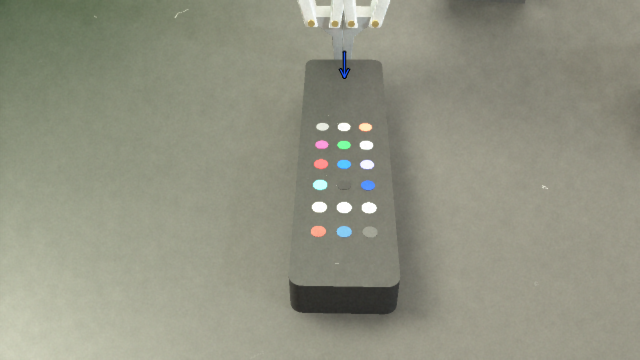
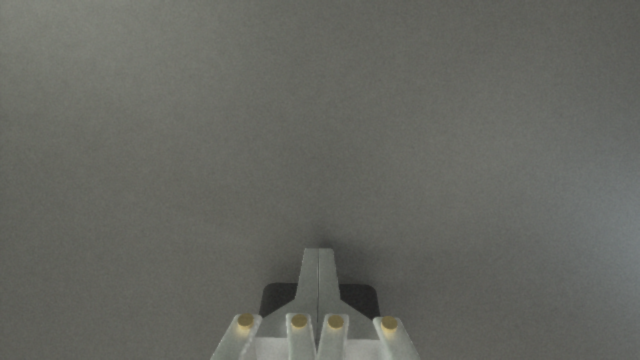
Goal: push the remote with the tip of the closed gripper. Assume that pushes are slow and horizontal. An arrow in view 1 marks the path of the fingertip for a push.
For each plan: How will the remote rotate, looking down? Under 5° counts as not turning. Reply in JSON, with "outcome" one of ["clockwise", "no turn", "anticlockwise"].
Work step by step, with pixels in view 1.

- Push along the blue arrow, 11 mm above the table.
Center of mass: [343, 163]
Path: [344, 52] to [344, 77]
Looking along the push, its line passes 1 mm left of the center of mass.
That leaves almost no lever to turn it.
Answer: {"outcome": "no turn"}
